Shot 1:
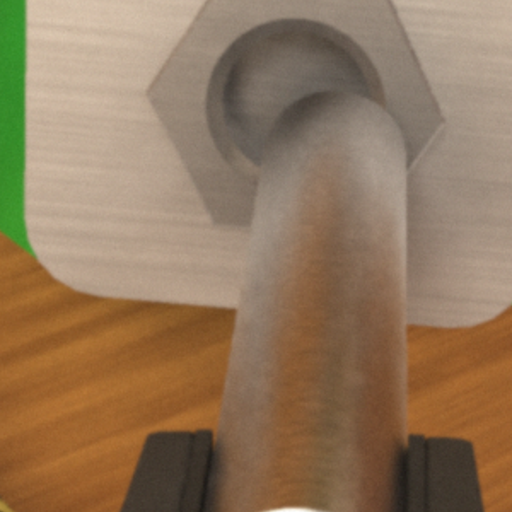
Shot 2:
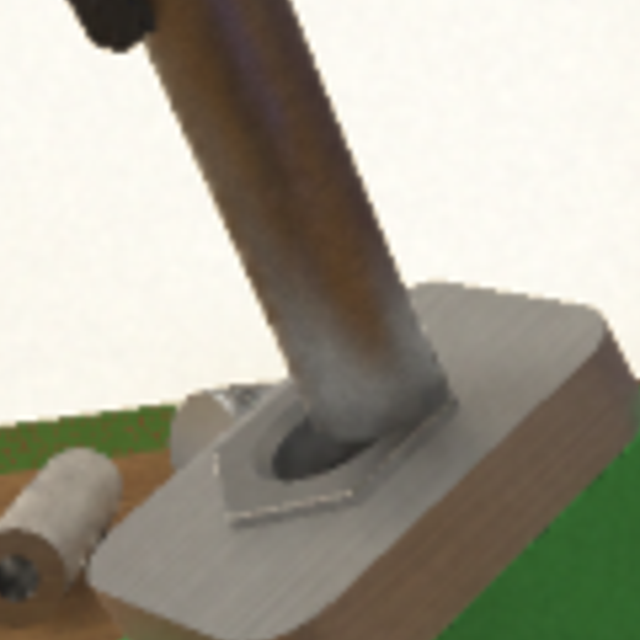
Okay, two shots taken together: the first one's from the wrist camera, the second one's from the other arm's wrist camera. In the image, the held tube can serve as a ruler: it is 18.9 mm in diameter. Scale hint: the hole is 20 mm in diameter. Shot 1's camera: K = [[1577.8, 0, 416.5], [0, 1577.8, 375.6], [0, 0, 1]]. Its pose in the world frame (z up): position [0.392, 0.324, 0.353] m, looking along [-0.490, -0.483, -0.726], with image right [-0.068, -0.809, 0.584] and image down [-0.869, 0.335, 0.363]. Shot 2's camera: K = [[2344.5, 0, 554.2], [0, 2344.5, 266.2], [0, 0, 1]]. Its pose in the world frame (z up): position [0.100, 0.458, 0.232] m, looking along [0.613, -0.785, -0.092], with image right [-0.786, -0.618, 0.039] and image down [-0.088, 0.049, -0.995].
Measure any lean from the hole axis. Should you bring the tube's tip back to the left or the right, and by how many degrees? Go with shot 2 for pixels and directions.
The right, 5.3°

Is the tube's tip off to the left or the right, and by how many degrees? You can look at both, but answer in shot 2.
The left, 5.3°

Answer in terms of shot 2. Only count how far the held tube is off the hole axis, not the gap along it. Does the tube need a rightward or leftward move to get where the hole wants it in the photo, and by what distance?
Leftward, 7.5 mm

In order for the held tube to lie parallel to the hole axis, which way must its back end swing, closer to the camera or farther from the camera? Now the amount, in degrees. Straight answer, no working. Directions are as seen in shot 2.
10.0° farther
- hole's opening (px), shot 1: (296, 109)
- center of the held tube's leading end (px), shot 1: (335, 156)
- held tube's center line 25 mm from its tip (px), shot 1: (327, 248)
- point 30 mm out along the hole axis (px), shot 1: (281, 168)
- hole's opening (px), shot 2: (329, 425)
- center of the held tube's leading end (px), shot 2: (374, 393)
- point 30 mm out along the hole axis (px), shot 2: (227, 251)
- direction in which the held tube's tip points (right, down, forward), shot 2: [0.27, 0.77, 0.58]
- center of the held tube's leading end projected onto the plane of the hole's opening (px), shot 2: (380, 405)
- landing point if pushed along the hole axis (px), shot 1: (335, 153)
